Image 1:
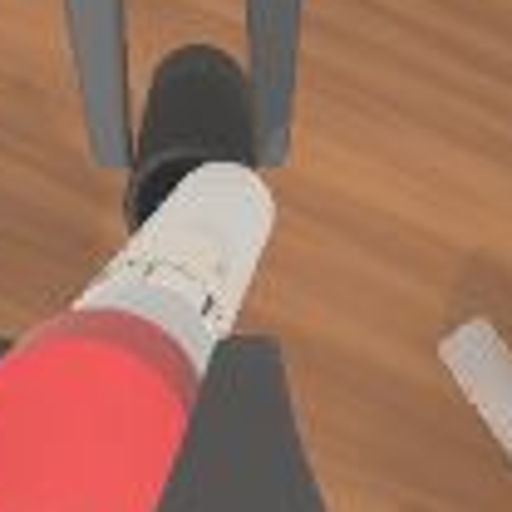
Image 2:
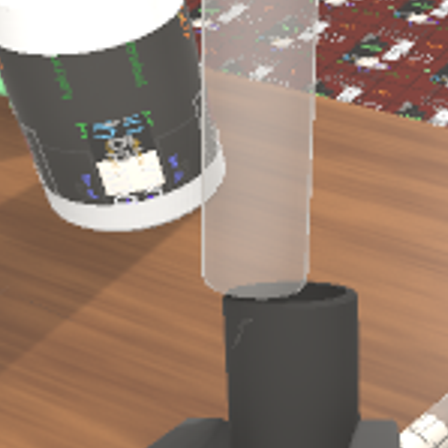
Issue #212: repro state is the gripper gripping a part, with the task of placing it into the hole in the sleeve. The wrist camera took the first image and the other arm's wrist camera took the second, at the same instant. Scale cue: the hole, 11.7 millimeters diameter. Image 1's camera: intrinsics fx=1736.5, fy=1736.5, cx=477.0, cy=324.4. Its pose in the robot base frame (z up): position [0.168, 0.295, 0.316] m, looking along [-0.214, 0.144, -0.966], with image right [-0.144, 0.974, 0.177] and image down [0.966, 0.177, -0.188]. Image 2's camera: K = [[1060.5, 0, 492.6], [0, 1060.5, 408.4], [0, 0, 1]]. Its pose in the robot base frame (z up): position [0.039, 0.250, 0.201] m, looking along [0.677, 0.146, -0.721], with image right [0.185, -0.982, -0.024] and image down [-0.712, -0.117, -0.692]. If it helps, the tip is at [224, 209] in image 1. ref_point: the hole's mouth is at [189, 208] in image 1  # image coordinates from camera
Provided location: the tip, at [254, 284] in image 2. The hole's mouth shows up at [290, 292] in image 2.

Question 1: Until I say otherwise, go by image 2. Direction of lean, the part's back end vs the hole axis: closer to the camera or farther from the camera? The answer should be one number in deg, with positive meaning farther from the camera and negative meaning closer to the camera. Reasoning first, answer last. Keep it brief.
If it were straight, the part would be seen about 80° from end-on
It's seen about 73° from end-on
Its back end leans 80 - 73 = 7° closer to the camera, so its tip points farther from the camera
Answer: -7

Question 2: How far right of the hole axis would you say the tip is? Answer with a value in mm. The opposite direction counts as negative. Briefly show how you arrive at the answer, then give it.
Tip at [254, 284], hole at [290, 292]
Gap along the axis ≈ 0.8 mm
Pushed straight in, it lands at [255, 291]
Its miss has a component of 35.9 px left
Scale that way ≈ 9.63 px/mm
Offset = 35.9 / 9.63 = 3.7 mm
Answer: -3.7

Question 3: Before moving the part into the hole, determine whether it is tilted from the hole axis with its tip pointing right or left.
left
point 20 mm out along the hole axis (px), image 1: [184, 261]
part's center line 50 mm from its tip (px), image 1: [167, 301]
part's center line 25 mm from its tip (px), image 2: [259, 35]
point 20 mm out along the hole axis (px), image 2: [284, 95]
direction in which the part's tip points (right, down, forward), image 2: [-0.11, 0.91, 0.39]
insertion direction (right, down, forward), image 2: [-0.02, 0.96, 0.28]
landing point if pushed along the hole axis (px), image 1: [224, 208]
